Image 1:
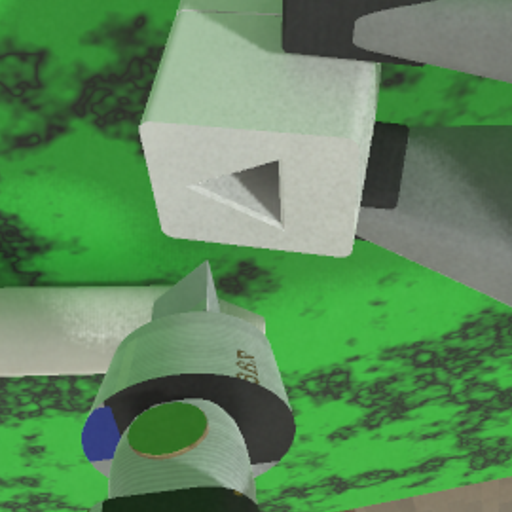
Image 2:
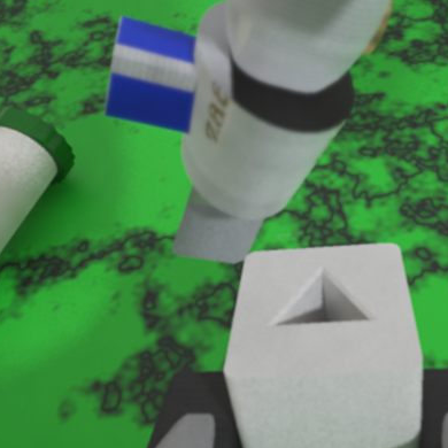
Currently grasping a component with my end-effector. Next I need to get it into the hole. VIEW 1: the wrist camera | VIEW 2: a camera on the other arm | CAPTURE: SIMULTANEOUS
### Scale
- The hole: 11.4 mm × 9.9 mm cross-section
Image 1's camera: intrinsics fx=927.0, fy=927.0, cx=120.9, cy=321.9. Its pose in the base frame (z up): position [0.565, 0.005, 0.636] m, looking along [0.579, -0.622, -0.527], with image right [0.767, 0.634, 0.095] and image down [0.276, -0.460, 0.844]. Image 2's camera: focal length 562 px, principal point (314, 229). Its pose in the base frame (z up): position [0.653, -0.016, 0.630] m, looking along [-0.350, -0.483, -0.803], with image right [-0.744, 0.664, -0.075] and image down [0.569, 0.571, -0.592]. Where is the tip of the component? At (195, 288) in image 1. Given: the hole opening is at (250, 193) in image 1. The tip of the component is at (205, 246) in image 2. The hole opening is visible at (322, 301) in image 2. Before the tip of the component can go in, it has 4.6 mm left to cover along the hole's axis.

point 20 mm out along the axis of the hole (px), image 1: (213, 345)
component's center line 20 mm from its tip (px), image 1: (189, 383)
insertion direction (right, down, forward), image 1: [0.26, -0.85, 0.45]
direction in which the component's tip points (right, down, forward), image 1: [0.10, -0.55, 0.83]
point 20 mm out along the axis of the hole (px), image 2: (307, 153)
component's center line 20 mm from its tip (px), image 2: (251, 129)
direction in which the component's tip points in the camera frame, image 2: [-0.37, 0.64, 0.67]
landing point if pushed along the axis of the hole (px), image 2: (212, 274)
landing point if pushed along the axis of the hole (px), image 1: (203, 259)
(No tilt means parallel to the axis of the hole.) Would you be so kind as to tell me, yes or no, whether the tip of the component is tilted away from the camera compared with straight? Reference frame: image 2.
Yes
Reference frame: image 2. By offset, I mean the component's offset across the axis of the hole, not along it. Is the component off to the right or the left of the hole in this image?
The left
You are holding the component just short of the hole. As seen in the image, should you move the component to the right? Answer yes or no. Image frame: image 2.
Yes
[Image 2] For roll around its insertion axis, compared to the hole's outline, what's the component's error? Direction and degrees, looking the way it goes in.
Counterclockwise 10°
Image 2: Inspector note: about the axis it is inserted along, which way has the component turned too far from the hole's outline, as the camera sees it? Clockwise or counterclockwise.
counterclockwise
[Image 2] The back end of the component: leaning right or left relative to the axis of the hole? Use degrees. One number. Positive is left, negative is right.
-24
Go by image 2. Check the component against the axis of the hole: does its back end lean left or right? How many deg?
24 deg right
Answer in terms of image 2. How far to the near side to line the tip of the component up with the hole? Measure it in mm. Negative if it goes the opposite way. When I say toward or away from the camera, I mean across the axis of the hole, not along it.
9.5
